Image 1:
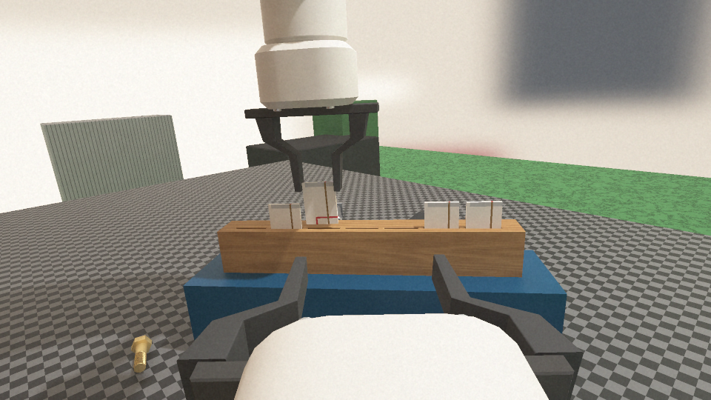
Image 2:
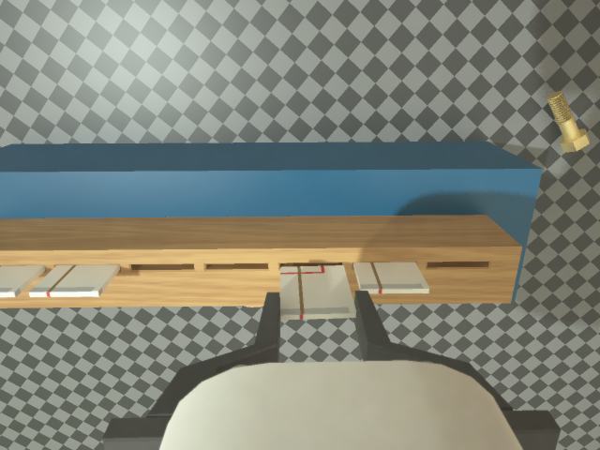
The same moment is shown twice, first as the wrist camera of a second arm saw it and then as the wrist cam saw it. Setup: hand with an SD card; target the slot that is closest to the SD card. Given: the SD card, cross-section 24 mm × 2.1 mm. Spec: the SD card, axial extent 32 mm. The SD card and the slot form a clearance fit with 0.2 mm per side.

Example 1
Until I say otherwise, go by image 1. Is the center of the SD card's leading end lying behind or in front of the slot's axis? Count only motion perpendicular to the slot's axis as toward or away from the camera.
in front
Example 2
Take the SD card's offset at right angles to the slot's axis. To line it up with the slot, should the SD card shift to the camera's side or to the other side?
the other side
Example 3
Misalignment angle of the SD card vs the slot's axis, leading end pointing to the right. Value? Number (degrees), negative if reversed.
1.2
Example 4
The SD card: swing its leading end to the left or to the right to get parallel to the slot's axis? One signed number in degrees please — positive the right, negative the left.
-1.2
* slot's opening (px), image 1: (323,227)
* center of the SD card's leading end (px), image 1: (322,223)
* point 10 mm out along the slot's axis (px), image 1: (322,215)
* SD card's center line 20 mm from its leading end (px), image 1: (319,198)
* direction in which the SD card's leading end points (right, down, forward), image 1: [0.07, 0.96, 0.27]
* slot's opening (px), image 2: (311,266)
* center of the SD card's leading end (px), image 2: (312,268)
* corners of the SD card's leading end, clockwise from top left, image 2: (280,266), (343,265), (343,269), (280,271)
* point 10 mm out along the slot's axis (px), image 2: (312,279)
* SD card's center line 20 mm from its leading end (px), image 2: (315,296)
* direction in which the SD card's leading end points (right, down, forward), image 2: [-0.04, -0.38, 0.92]
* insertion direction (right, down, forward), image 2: [-0.01, -0.38, 0.93]
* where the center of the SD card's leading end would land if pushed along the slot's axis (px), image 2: (311,263)
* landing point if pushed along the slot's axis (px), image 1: (322,228)
